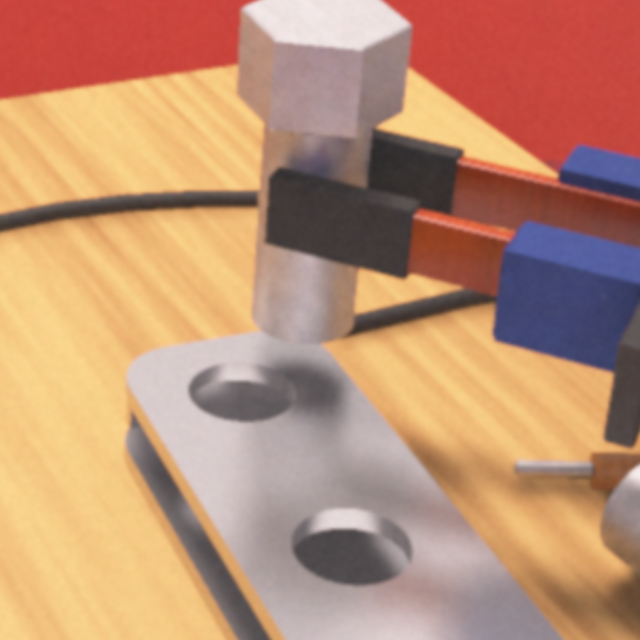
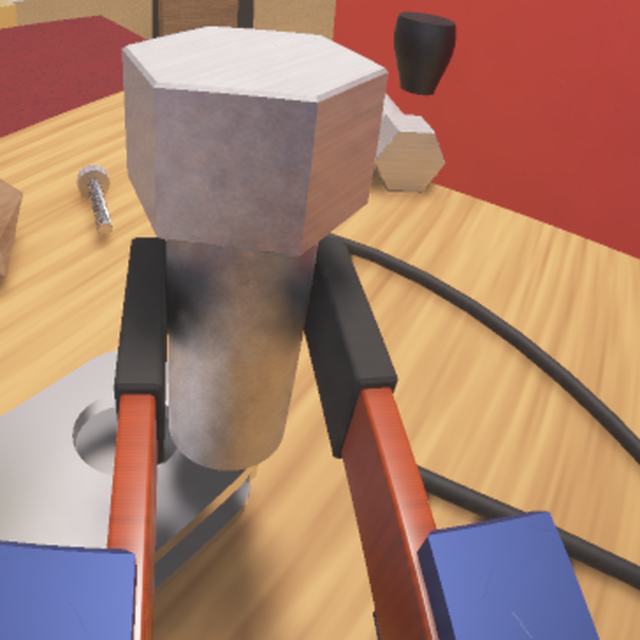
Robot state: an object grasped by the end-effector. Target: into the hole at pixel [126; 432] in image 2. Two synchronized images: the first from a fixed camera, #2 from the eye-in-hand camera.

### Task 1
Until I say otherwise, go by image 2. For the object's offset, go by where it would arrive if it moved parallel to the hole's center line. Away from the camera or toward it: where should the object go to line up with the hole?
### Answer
Away from it
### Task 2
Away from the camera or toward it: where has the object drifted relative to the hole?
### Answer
Toward it
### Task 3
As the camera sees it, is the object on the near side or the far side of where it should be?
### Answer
the near side
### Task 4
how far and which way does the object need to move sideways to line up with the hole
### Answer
21.1 mm left
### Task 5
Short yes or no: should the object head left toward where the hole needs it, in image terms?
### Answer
Yes
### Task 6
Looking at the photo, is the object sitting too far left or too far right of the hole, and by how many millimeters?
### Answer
Too far right, 21.1 mm
